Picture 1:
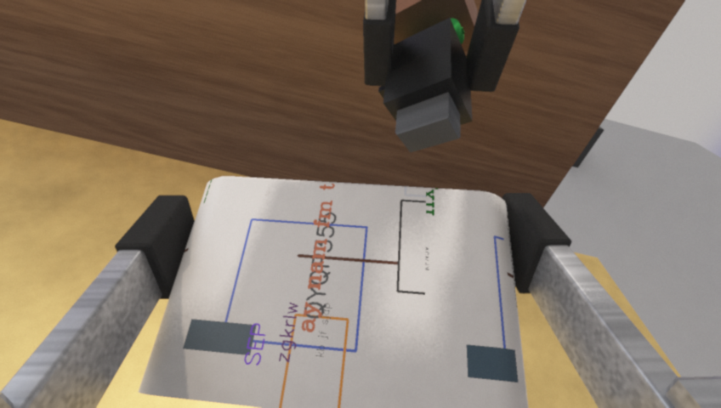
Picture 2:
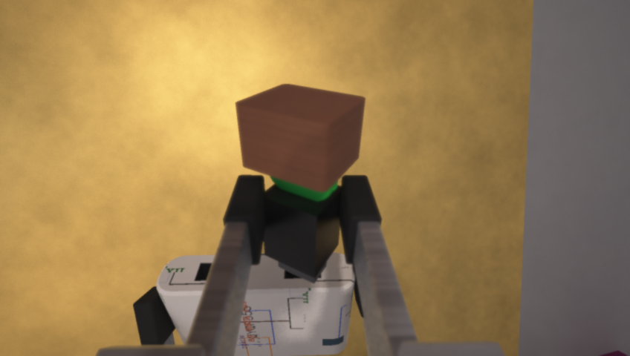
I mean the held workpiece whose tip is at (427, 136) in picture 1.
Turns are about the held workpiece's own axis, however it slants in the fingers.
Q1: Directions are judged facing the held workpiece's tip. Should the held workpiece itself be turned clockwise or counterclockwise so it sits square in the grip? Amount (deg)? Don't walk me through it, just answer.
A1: clockwise, 30.9 deg

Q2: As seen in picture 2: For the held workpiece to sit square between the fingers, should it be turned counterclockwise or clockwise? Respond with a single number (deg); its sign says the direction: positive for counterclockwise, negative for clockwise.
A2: 30.9

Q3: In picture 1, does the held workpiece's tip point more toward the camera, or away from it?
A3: toward
